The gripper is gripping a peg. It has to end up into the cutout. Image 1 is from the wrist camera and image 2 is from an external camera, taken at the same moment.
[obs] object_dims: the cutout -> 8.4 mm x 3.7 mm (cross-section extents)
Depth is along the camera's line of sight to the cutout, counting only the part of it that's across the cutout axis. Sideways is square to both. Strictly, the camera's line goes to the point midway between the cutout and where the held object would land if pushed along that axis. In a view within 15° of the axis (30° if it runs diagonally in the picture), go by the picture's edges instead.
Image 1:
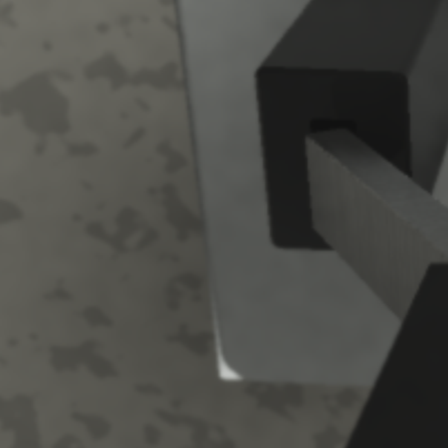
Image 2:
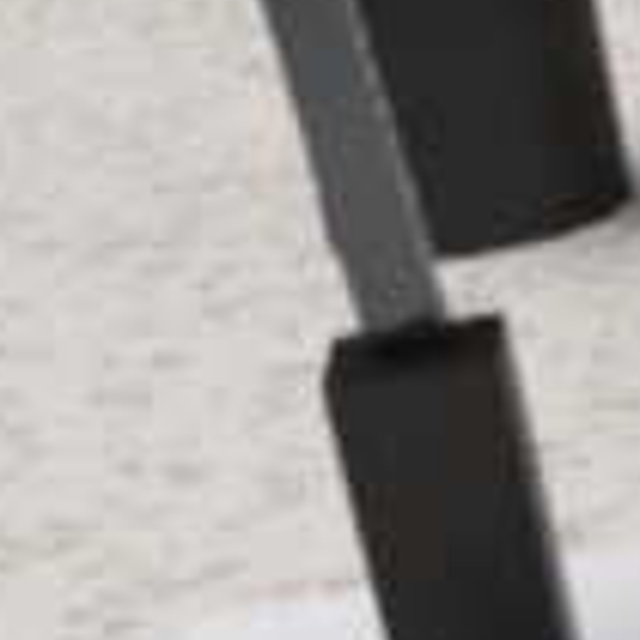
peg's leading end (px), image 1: (329, 178)
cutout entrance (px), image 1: (336, 165)
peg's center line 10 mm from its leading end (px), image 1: (372, 217)
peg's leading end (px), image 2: (406, 325)
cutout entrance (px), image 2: (413, 346)
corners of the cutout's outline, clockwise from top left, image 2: (370, 346), (458, 332), (456, 347), (366, 361)
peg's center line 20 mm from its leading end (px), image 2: (347, 129)
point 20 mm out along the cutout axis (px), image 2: (366, 156)
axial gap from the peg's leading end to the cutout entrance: 2.3 mm
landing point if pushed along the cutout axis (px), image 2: (412, 347)
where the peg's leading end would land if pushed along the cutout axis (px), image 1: (336, 164)

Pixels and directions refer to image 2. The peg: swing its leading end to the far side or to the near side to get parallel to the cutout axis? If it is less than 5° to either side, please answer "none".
far side

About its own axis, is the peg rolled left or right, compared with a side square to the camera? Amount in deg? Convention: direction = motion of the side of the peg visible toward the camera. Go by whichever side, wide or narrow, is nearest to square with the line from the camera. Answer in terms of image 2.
Unclear from this view: somewhere between 28.0° left and 5.0° right. A closer look or another angle would help.

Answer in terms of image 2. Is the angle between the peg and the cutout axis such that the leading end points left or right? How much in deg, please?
right, 3.1°

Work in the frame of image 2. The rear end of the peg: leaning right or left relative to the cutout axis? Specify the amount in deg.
left, 3.1°
